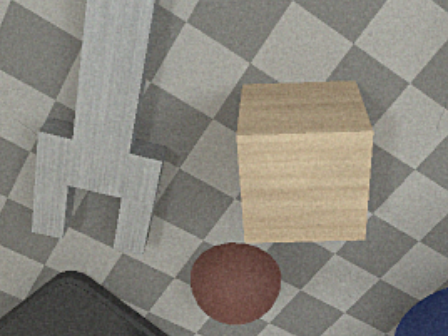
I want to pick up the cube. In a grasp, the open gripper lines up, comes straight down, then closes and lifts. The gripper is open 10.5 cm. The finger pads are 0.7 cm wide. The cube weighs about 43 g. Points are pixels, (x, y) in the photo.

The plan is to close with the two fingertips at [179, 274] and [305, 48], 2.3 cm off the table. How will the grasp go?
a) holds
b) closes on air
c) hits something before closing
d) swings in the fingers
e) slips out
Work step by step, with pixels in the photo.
Way in: clear.
The fingers overlap it by 1.9 cm from their tips.
They meet a corner or a slope.
That's too steep for friction to hold.
Answer: e
